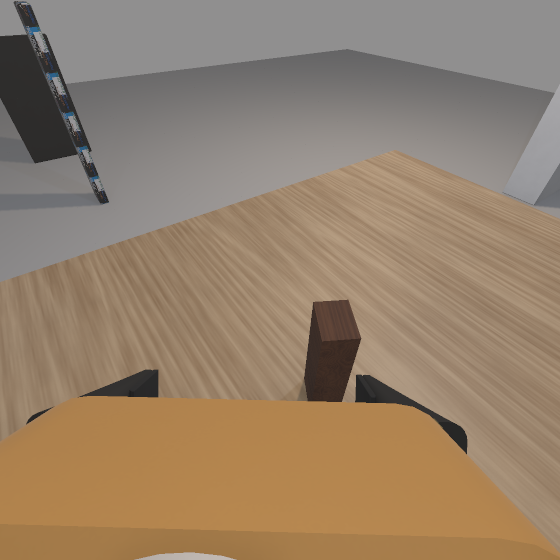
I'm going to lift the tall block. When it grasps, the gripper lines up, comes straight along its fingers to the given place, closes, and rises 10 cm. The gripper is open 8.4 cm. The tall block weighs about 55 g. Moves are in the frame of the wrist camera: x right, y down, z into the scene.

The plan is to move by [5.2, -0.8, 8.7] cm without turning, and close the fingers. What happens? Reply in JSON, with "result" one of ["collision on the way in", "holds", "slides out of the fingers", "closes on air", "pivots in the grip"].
{"result": "holds"}
